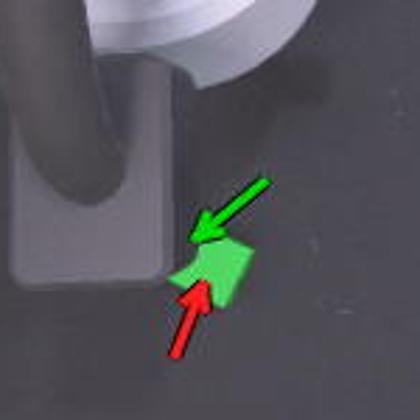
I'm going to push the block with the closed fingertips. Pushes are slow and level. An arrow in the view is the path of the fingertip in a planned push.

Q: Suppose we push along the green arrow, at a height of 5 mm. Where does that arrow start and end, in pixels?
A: From [264, 181] to [196, 237]

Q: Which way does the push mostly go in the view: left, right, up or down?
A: left

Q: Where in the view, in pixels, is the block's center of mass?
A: [212, 264]

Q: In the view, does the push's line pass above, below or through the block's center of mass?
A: Above it

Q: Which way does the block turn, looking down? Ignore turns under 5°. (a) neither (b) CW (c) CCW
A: c
